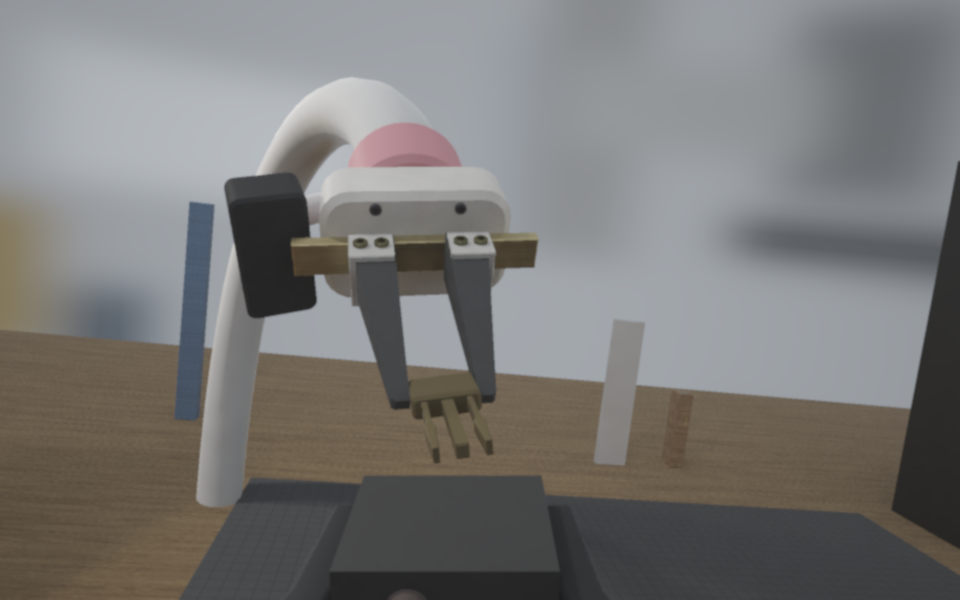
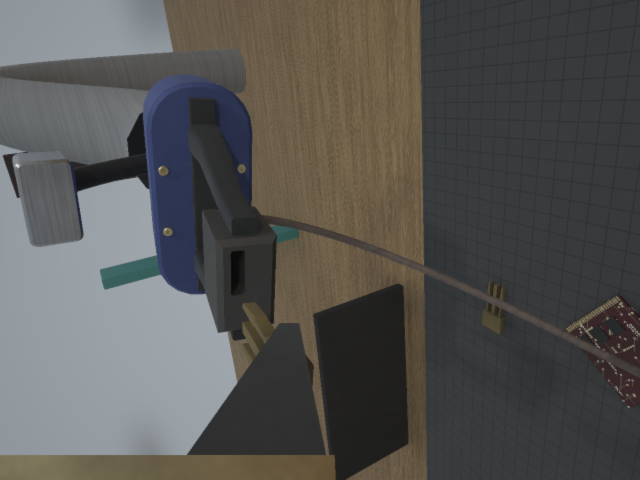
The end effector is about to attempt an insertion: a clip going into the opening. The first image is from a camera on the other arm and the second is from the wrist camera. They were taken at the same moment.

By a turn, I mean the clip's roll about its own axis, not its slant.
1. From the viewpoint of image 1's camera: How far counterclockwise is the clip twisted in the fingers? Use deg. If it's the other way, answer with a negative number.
4
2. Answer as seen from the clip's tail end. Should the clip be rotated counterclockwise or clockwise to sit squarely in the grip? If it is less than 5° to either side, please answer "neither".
neither
